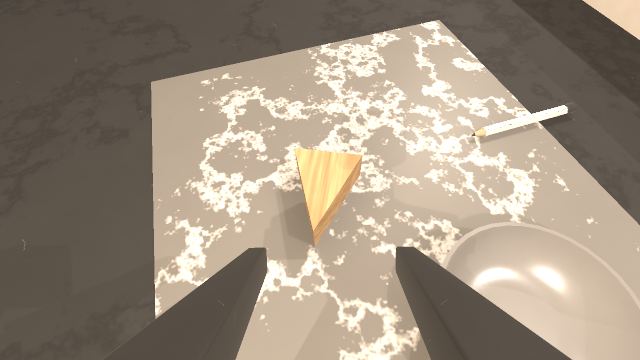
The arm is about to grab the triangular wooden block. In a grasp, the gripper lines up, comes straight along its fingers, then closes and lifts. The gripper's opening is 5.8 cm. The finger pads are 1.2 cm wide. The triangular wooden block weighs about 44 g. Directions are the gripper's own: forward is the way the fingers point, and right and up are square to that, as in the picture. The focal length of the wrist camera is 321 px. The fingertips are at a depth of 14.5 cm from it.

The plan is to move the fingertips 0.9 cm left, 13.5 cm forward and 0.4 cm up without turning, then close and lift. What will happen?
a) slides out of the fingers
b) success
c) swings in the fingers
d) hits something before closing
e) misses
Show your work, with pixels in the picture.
Open fingertips: (286, 187) and (353, 186)
Their height above the table: 2.2 cm
Way in: clear.
The fingers overlap it by 1.8 cm from their tips.
Width at the pads: 3.8 cm
Once gripped, the pads press on it about 20° from head-on.
Weight: about 44 g
Center of mass: (324, 184)
The pads can hold that.
Answer: b
